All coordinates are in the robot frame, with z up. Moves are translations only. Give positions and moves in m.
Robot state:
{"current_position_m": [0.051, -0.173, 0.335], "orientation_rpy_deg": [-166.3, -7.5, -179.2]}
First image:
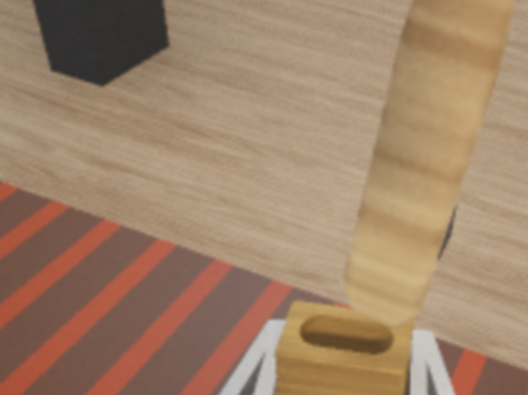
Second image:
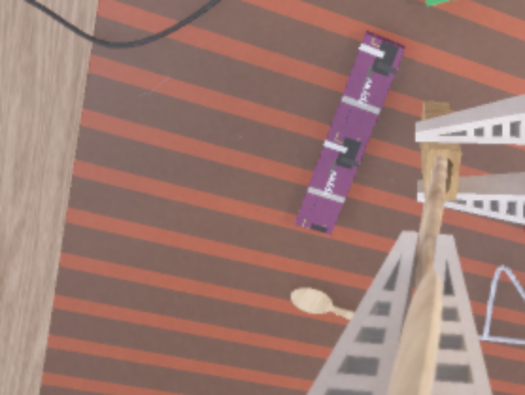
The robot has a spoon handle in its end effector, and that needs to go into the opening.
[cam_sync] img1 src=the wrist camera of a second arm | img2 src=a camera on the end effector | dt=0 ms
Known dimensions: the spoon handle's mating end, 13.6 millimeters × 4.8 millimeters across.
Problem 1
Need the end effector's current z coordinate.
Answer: 0.335 m
